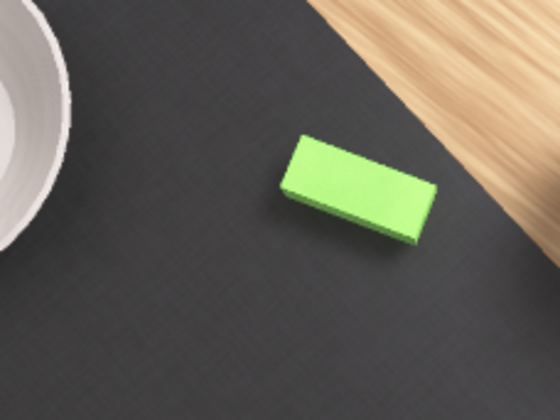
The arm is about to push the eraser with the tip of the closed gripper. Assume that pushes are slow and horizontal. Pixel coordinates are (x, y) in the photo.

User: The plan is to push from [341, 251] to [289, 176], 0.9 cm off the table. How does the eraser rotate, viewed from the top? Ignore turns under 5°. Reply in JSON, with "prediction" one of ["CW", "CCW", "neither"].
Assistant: {"prediction": "CW"}
